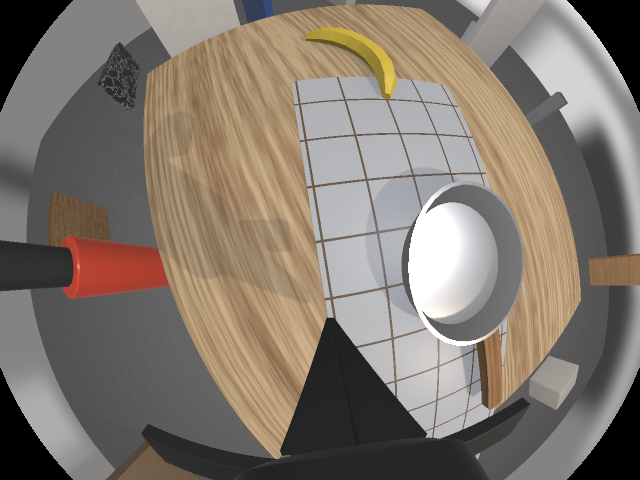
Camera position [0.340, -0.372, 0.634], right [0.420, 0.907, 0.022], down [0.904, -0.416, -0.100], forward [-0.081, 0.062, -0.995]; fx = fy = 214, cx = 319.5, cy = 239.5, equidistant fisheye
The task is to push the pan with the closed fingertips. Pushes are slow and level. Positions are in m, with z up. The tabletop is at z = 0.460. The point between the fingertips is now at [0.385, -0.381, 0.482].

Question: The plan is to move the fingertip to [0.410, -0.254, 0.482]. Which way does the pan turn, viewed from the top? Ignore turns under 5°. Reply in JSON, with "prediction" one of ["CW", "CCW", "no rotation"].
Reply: {"prediction": "no rotation"}

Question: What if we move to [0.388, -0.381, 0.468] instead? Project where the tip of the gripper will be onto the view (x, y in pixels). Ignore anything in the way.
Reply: [330, 321]
